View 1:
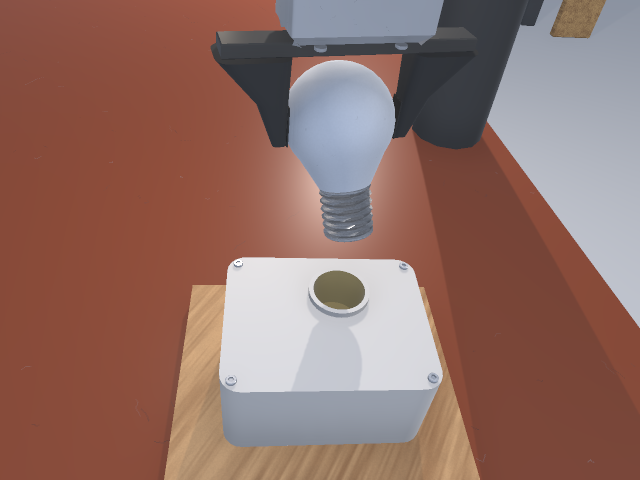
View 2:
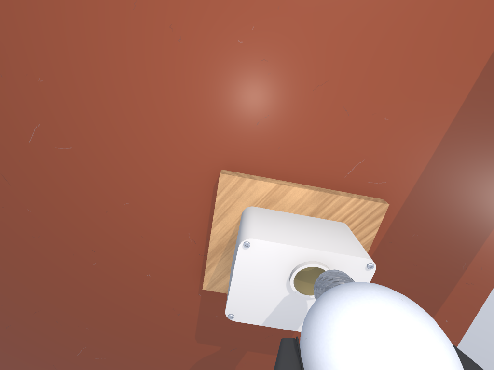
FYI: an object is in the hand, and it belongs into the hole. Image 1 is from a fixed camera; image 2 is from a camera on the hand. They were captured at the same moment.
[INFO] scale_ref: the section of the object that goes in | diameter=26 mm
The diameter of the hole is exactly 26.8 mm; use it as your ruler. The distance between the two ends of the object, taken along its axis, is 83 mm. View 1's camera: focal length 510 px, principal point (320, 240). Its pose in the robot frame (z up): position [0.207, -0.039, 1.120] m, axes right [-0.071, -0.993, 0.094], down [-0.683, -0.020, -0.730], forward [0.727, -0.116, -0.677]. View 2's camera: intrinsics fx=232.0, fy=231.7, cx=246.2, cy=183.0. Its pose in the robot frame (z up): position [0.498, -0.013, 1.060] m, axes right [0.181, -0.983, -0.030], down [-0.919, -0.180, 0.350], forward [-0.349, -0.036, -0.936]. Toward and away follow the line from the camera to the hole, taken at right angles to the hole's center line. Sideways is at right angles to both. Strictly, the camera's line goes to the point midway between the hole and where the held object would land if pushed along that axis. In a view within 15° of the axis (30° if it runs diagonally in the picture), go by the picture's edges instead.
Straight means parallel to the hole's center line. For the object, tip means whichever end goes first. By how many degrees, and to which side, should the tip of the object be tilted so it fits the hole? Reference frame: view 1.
13.9° to the left
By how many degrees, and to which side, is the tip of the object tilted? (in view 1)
13.9° to the right
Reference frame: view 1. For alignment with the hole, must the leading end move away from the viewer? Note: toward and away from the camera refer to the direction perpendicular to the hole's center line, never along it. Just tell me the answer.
No
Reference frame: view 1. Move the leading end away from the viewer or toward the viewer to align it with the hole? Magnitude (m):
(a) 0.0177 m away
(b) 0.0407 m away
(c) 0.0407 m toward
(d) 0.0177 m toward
d
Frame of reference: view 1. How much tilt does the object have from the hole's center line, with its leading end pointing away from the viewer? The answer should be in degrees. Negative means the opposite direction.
-17.2
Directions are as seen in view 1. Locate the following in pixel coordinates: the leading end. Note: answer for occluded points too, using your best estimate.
(348, 232)
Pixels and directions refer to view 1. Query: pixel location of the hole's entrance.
(339, 289)
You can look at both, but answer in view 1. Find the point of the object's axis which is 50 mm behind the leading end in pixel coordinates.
(340, 135)
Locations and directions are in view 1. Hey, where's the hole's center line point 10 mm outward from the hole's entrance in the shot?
(341, 276)
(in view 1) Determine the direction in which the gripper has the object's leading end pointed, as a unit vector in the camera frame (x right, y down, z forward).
[0.10, 0.91, 0.40]
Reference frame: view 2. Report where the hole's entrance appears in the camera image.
(311, 281)
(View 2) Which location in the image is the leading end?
(334, 289)
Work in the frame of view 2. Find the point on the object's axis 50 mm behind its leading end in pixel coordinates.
(364, 344)
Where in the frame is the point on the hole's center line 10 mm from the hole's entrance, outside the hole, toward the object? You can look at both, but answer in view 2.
(315, 292)
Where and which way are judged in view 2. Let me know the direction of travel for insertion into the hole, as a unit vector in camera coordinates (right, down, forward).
[0.03, -0.35, 0.94]
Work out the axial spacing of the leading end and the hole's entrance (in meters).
0.0239 m
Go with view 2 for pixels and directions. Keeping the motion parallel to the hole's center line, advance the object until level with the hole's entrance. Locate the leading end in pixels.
(323, 263)
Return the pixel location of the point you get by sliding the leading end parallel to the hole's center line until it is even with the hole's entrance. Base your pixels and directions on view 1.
(342, 265)
